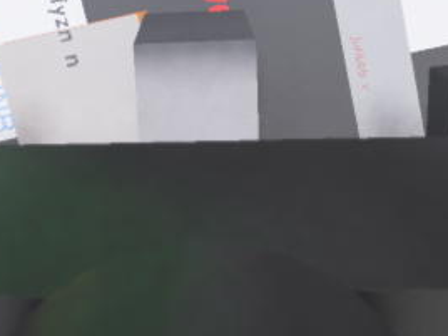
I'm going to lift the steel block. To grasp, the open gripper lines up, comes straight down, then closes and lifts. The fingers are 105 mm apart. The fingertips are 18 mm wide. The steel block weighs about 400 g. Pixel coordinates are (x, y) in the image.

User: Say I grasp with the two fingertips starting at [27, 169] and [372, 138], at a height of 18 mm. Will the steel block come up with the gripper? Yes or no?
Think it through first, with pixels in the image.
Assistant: Way in: clear.
The fingers overlap it by 24 mm from their tips.
Width at the pads: 31 mm
Once gripped, the pads press on it head-on.
Weight: about 400 g
Center of mass: [196, 89], 18 mm horizontally from the middle of where it's gripped
The pads can hold that.
Answer: Yes
